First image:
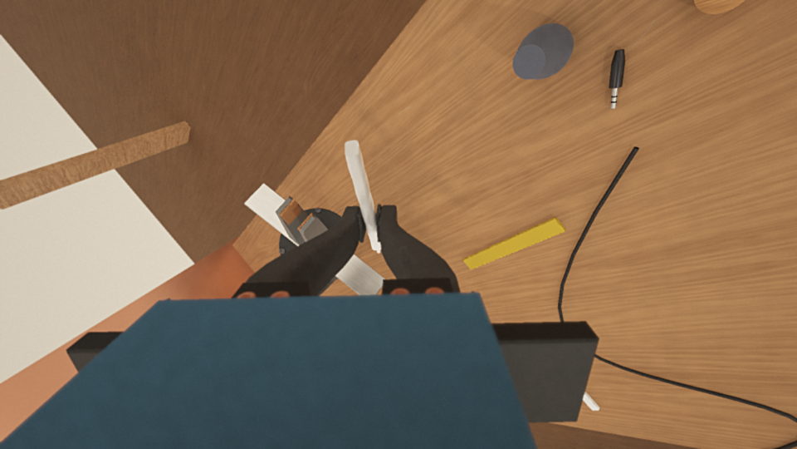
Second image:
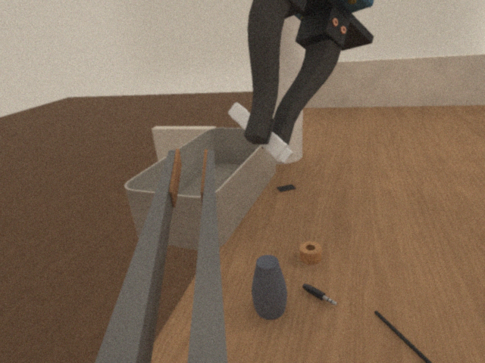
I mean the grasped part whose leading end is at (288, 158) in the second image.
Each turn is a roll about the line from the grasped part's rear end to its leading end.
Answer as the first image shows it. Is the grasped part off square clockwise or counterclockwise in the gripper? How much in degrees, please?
7 degrees counterclockwise

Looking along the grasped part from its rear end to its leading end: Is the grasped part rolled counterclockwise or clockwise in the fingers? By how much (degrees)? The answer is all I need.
7 degrees counterclockwise

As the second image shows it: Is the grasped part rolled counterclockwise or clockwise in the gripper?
clockwise
